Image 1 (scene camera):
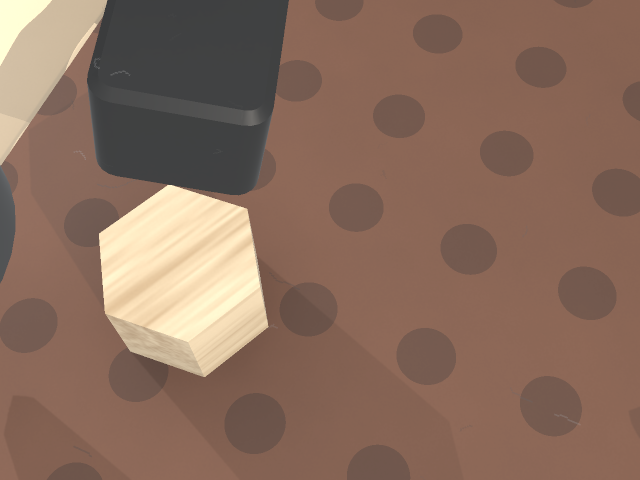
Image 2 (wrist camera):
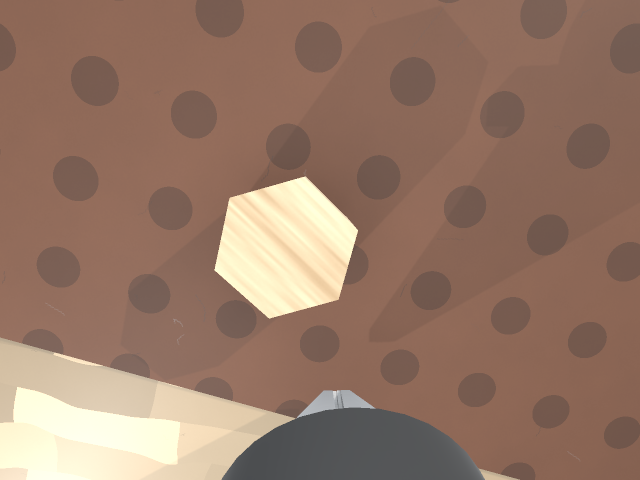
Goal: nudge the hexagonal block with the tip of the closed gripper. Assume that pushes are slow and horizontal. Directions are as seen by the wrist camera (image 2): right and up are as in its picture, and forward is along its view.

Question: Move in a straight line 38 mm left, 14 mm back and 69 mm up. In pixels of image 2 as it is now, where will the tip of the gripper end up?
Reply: (250, 251)

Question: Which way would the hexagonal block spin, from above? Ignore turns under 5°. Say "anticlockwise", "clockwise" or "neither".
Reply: clockwise
